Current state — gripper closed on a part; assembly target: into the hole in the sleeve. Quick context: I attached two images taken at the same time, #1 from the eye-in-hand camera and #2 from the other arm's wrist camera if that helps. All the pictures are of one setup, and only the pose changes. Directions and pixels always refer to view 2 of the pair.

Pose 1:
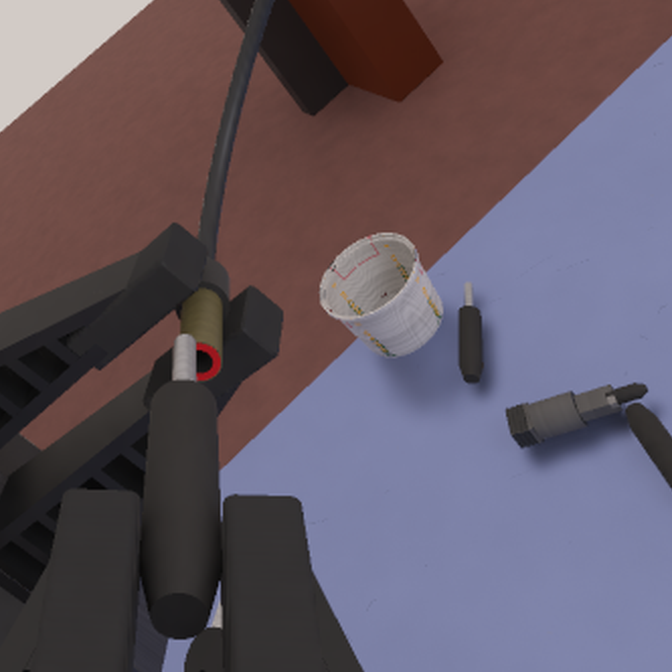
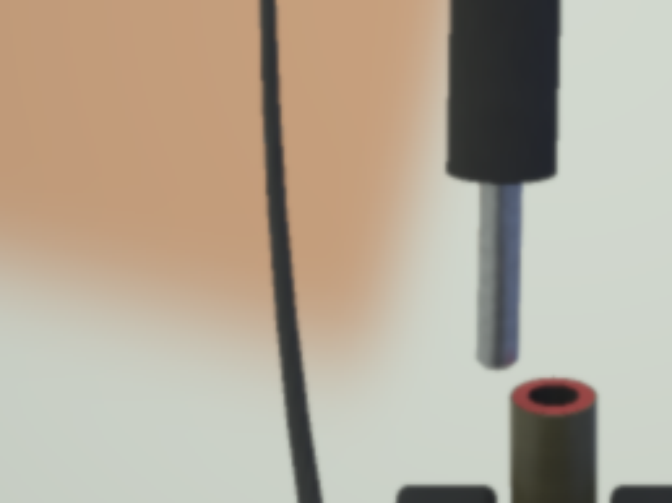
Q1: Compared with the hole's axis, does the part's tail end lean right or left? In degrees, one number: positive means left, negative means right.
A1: -1
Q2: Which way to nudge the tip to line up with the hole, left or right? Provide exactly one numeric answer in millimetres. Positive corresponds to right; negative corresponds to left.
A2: 5

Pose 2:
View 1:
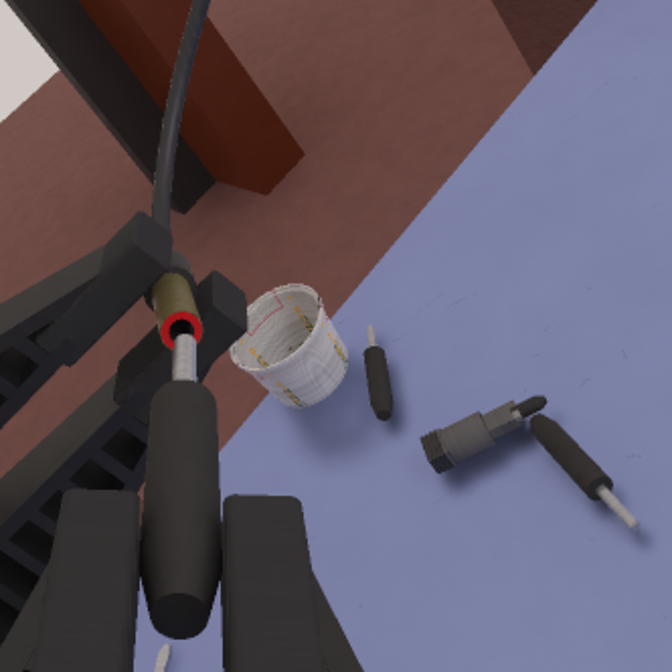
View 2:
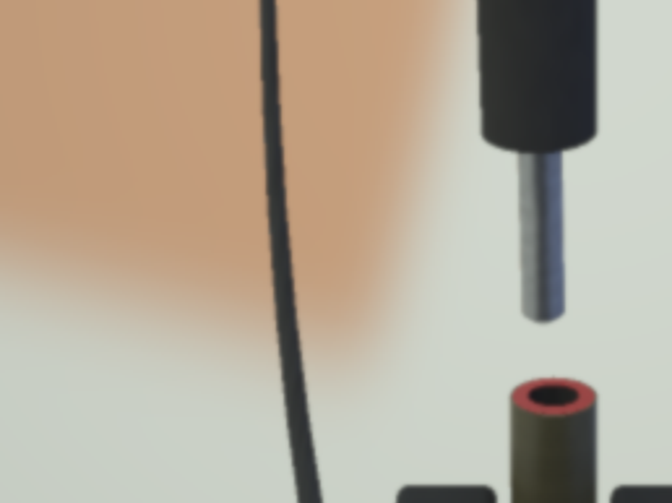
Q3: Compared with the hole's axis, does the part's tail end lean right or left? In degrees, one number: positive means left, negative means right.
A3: 1
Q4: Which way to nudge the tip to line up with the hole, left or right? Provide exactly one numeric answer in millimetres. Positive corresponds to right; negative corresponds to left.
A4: 1

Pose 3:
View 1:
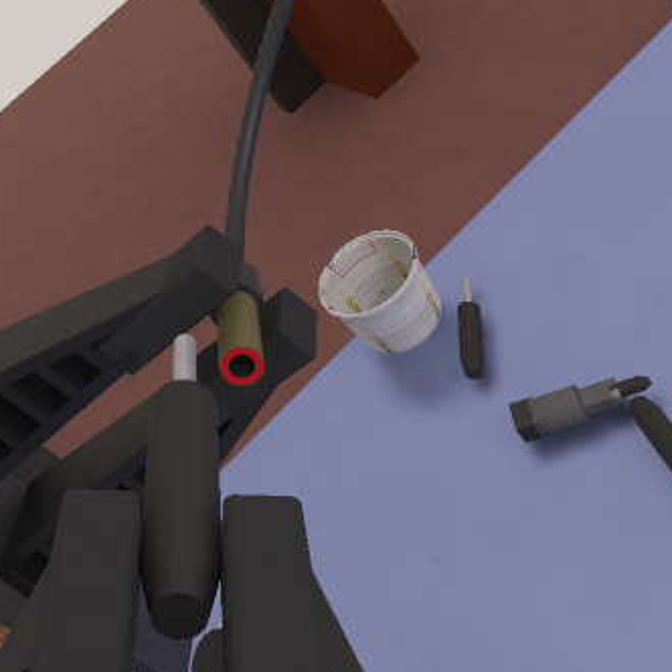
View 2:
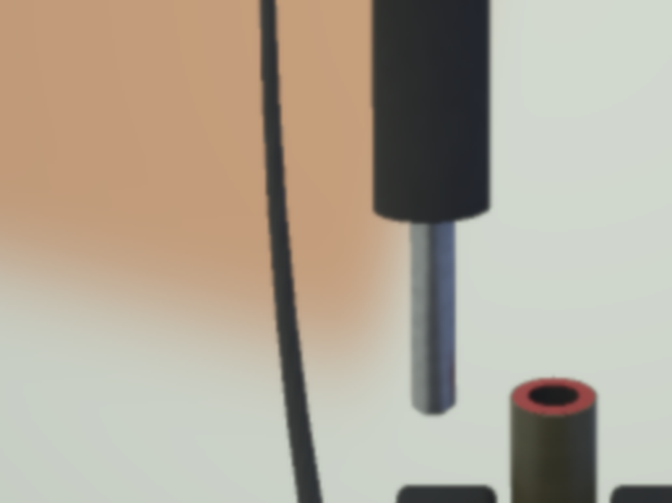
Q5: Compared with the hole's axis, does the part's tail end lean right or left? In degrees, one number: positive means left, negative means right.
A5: 0
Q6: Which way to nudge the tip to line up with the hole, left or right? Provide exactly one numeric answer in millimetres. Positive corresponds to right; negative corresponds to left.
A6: 11
